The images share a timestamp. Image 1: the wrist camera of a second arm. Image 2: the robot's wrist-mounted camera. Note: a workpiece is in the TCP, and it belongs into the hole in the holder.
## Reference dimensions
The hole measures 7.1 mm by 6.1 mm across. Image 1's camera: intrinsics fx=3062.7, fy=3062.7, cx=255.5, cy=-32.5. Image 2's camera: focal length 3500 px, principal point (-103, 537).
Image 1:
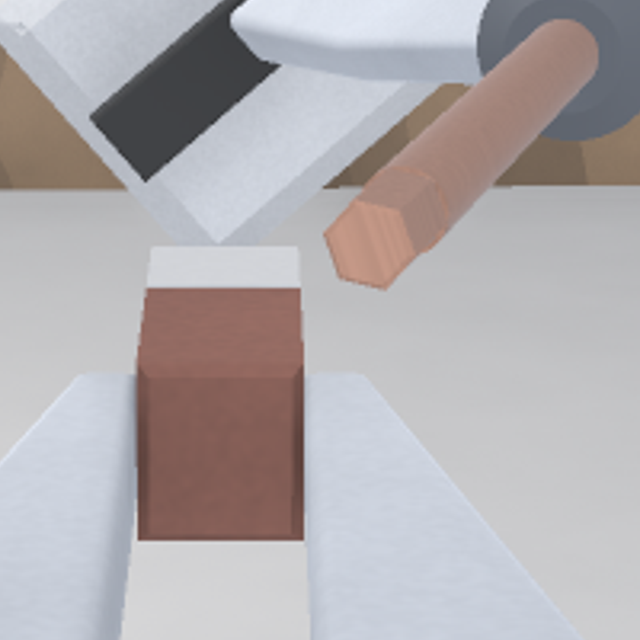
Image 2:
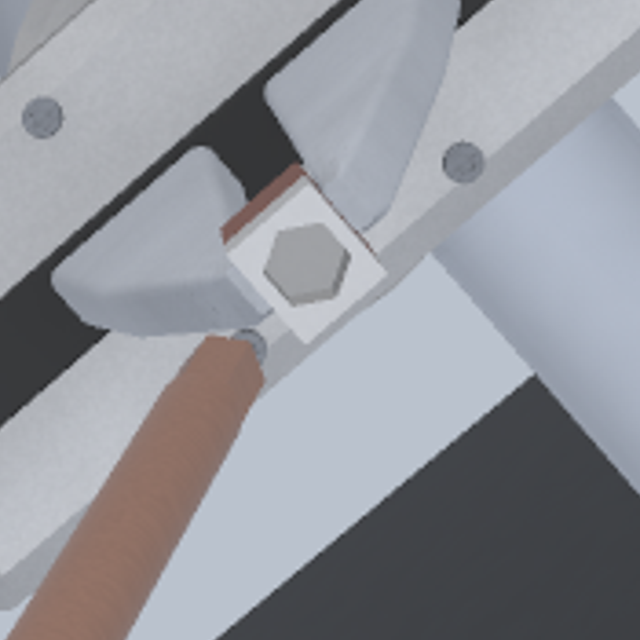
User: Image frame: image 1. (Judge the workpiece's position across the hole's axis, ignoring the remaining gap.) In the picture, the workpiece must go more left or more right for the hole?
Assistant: More left

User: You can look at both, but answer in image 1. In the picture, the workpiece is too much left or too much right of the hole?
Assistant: Too much right

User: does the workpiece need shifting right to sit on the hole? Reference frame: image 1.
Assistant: no

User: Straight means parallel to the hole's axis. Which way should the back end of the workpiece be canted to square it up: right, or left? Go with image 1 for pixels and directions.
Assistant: It should be canted left.

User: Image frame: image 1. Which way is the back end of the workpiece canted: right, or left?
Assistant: It's canted right.

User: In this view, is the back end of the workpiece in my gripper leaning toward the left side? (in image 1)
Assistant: No
